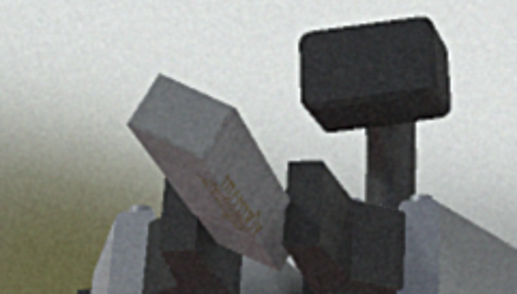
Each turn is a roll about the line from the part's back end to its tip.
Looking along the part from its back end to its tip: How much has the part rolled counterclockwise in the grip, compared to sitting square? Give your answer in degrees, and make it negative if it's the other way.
+27.2
